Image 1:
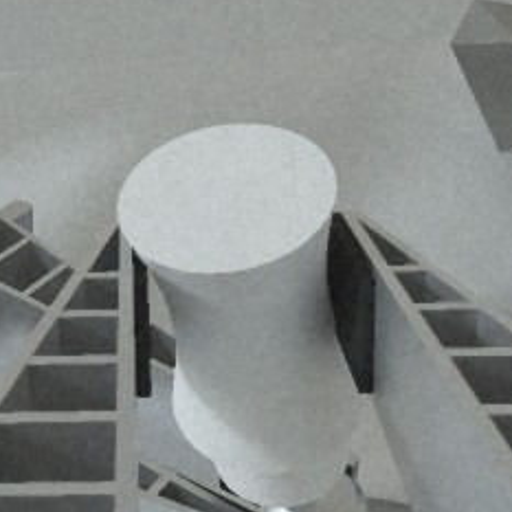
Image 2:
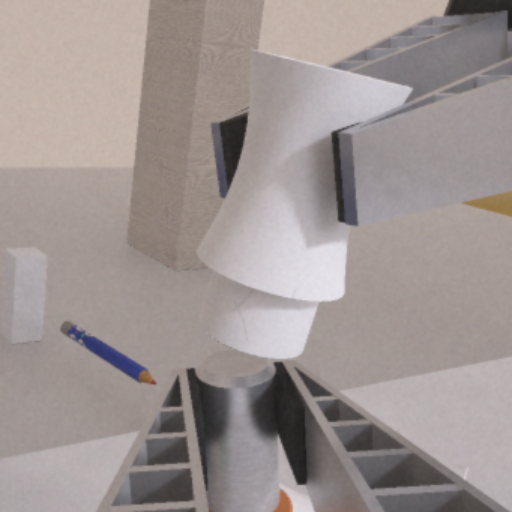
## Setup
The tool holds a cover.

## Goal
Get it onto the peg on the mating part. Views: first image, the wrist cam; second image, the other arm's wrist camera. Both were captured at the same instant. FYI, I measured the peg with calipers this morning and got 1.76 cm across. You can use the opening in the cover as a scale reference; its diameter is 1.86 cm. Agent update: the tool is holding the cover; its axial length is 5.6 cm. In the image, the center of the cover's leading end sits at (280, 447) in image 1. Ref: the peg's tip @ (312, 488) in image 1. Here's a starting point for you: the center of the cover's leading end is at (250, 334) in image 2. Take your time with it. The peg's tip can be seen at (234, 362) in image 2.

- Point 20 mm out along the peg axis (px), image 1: (314, 387)
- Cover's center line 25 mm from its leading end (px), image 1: (258, 345)
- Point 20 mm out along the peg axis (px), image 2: (230, 277)
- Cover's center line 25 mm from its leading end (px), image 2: (283, 223)
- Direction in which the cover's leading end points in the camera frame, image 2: [-0.22, 0.93, 0.29]
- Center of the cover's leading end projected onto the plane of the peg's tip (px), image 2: (251, 370)
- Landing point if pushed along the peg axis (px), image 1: (280, 489)

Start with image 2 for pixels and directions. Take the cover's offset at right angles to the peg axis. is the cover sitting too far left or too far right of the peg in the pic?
too far right

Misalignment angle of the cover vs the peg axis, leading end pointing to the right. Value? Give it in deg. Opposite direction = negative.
-18

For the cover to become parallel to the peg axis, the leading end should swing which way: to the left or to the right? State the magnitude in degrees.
18° right

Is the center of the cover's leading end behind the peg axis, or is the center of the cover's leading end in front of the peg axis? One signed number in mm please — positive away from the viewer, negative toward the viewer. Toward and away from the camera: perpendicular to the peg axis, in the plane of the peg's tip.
-4.1

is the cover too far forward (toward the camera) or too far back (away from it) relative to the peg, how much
too far forward, 4.1 mm

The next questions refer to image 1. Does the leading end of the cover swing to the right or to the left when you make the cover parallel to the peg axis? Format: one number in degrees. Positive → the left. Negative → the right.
8

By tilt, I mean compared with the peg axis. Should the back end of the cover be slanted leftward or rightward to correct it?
It should be slanted rightward.

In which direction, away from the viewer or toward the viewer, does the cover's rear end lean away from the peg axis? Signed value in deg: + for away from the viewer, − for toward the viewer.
-16
